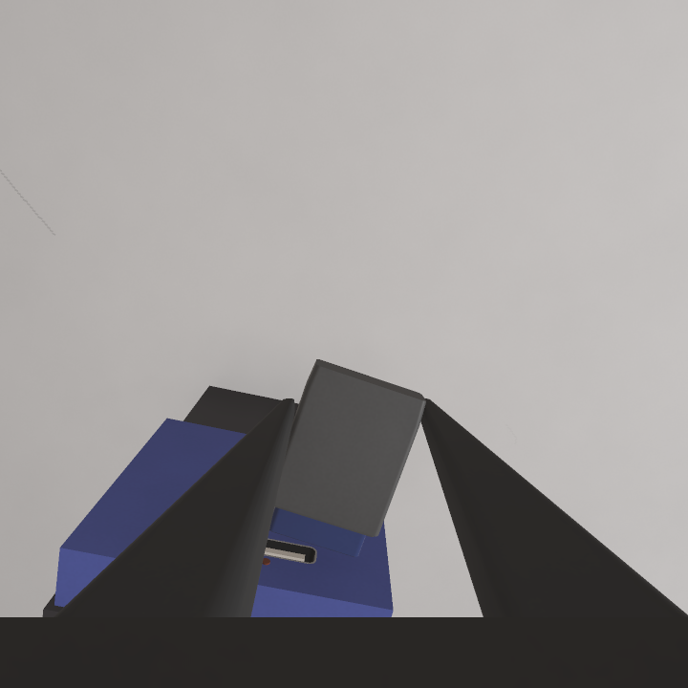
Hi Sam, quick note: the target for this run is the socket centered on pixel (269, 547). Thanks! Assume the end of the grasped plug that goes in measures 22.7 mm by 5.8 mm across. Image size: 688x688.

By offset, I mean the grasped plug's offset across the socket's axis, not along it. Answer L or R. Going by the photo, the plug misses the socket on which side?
R

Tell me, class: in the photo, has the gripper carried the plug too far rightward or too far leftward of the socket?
It has carried it too far rightward.

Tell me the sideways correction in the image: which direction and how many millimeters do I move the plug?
Left, 10.1 mm

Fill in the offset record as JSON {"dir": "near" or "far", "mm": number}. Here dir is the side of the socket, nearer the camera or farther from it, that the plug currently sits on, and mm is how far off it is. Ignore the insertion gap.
{"dir": "near", "mm": 1.5}

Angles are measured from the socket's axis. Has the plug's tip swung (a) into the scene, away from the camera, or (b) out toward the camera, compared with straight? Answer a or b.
b

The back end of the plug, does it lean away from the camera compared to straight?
Yes

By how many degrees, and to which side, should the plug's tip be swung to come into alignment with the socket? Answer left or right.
7 degrees, right

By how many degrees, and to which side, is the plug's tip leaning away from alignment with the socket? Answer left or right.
7 degrees, left

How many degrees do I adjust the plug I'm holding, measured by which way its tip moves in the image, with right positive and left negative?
7°
